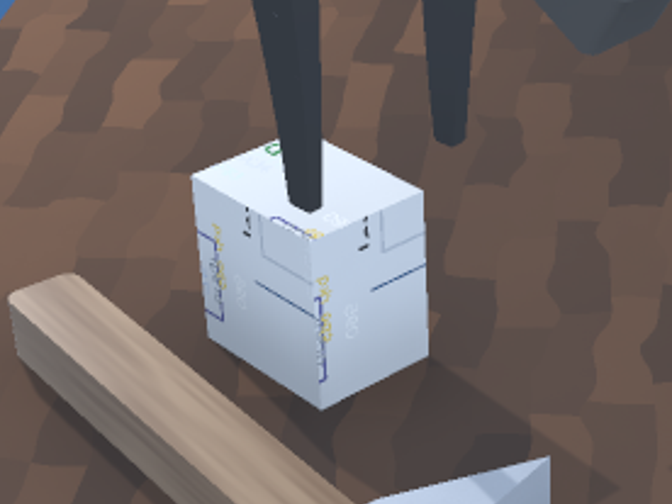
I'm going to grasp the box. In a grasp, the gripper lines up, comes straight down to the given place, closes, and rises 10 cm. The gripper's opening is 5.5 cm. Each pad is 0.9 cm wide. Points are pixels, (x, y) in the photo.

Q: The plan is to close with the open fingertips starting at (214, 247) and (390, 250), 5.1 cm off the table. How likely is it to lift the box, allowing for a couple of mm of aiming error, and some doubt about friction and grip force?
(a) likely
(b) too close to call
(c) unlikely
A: c
